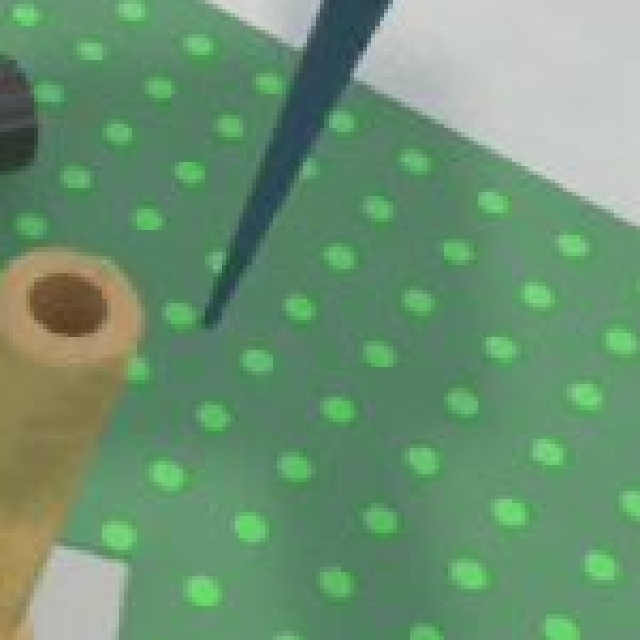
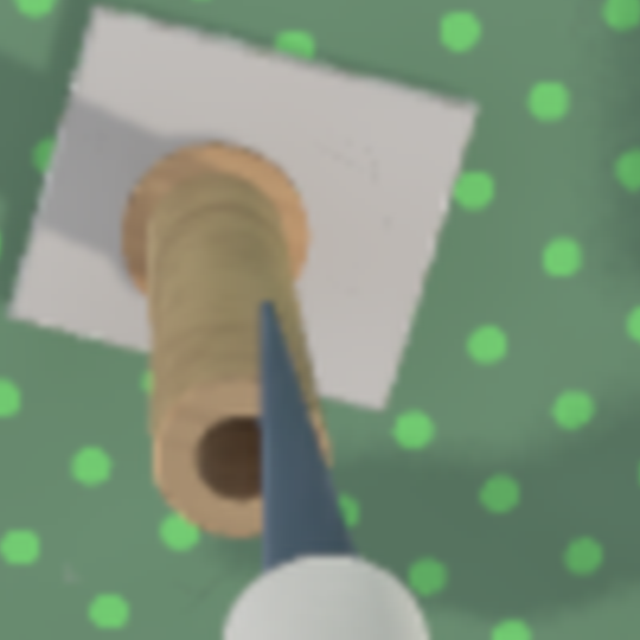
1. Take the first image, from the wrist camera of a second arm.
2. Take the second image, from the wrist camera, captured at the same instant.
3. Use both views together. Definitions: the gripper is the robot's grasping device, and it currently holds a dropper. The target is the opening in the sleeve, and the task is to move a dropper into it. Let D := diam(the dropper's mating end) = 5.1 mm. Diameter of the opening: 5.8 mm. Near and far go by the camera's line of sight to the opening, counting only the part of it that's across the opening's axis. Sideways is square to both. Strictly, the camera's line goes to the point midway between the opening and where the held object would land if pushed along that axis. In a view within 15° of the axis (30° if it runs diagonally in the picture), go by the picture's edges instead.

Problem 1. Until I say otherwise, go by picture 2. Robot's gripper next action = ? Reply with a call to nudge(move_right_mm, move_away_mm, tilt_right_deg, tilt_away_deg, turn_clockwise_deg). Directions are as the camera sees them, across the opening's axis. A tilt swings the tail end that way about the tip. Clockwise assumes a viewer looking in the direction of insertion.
nudge(-2.8, 9.5, 0, 0, 0)
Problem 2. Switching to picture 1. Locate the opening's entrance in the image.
[67, 304]
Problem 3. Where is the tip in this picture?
[208, 324]
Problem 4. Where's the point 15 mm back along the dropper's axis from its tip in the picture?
[271, 185]
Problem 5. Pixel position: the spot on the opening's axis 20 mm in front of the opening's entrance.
[135, 113]
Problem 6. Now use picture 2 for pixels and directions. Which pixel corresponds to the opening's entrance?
[241, 458]
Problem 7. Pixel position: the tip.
[266, 309]
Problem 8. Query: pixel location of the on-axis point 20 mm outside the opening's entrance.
[256, 582]
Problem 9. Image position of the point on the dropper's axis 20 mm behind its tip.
[285, 418]
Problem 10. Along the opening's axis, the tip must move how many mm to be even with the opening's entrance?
0.1 mm
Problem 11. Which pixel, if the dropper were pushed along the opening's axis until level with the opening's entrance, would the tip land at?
[266, 308]
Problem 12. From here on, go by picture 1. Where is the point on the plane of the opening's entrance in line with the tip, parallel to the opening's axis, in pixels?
[207, 325]
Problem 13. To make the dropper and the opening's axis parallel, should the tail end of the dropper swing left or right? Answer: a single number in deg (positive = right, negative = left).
0
